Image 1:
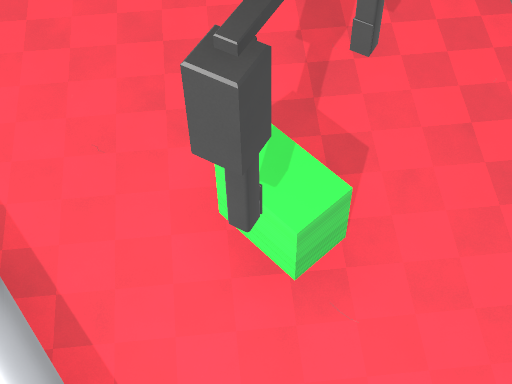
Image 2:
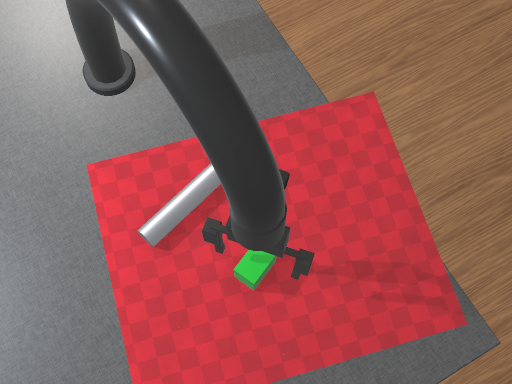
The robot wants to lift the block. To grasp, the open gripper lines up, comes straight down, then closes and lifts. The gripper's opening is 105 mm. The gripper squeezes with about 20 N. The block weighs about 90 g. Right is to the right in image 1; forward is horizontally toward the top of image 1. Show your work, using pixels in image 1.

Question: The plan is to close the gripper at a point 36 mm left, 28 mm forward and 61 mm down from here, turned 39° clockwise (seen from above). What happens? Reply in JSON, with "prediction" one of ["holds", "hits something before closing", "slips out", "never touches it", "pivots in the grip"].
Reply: Open fingertips: (141, 188) and (324, 132)
Their height above the table: 20 mm
Way in: clear.
The fingers overlap it by 25 mm from their tips.
They meet a corner or a slope.
That's too steep for friction to hold.
Answer: {"prediction": "slips out"}
